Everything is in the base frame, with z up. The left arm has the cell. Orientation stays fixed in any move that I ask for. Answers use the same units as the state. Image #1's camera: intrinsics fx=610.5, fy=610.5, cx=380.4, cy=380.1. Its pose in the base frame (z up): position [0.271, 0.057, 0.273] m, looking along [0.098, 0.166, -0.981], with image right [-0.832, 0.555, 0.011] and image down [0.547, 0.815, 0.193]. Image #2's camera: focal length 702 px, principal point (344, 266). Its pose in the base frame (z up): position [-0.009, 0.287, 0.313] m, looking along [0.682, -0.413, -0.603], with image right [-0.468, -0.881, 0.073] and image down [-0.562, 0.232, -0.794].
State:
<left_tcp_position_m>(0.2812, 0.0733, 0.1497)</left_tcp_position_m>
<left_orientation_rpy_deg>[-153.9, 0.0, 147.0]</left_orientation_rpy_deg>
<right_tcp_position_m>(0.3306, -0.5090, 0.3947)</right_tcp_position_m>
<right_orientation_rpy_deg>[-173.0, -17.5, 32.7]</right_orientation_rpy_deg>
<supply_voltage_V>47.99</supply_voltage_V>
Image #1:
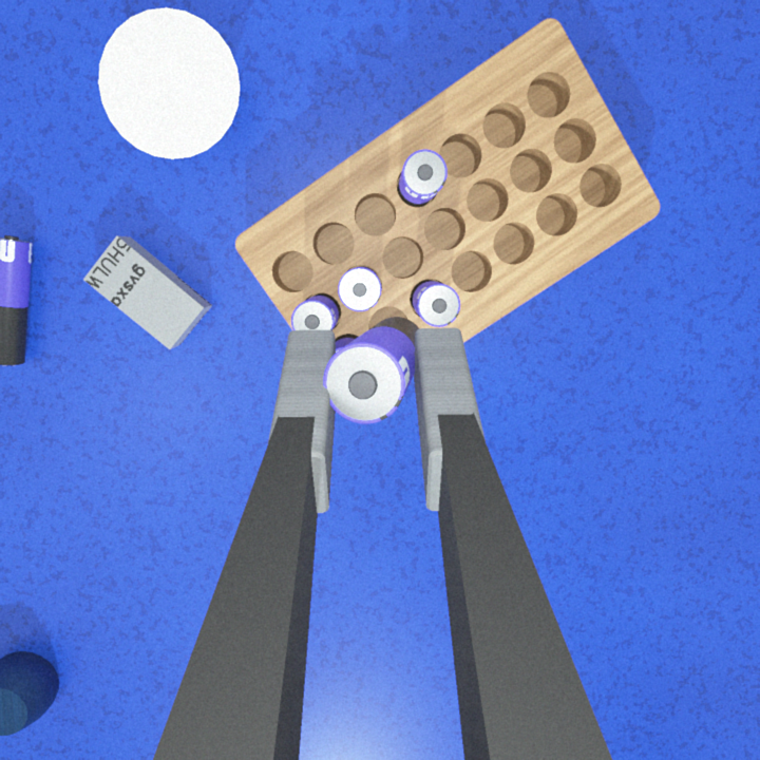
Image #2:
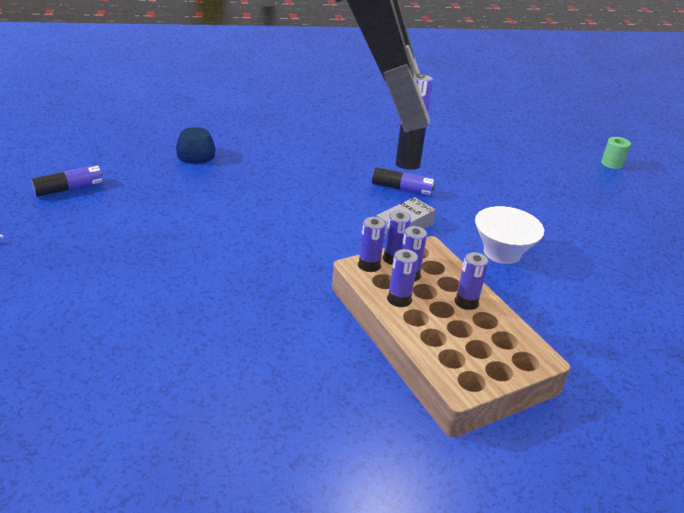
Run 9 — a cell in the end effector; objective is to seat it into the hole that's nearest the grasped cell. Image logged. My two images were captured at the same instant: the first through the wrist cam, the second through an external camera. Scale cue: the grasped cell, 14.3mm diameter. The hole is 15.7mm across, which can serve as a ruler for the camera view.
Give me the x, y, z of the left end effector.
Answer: (0.2812, 0.0733, 0.1497)

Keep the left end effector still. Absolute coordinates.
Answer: (0.2812, 0.0733, 0.1497)
